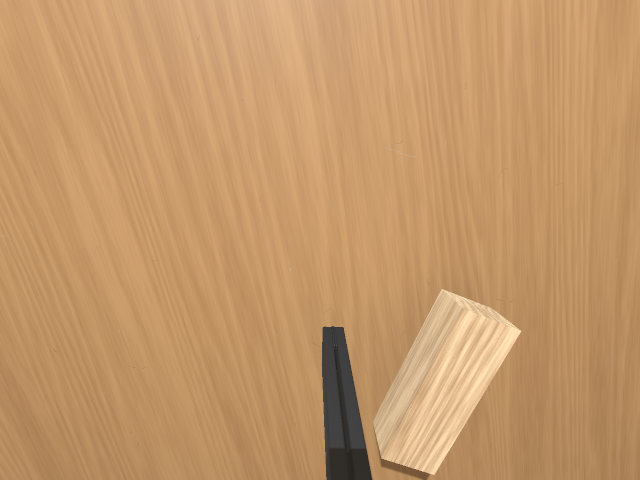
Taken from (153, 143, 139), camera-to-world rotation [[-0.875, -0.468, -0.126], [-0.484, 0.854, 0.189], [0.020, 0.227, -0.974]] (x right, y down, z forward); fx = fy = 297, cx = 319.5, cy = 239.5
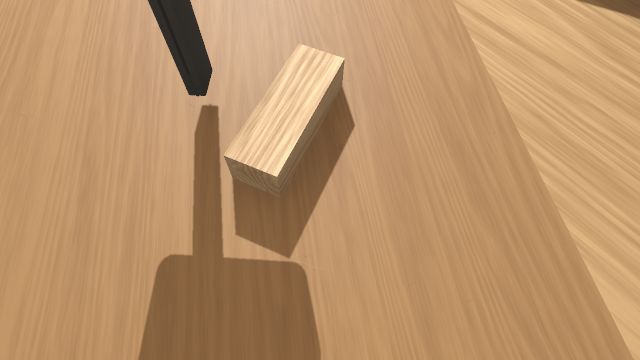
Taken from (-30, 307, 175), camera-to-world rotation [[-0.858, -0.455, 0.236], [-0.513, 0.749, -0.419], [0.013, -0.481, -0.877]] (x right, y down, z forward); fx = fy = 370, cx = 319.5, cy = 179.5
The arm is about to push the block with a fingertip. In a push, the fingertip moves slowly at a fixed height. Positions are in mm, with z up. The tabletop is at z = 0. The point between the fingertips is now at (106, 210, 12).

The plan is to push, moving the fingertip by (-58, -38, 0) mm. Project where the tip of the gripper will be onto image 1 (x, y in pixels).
(476, 333)

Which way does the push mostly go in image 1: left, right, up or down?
right

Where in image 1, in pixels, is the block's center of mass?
(438, 381)

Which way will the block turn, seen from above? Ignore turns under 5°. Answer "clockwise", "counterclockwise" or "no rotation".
clockwise

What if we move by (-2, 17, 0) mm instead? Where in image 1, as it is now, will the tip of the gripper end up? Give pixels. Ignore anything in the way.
(319, 374)

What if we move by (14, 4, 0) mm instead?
(303, 339)

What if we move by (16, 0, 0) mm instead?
(303, 331)
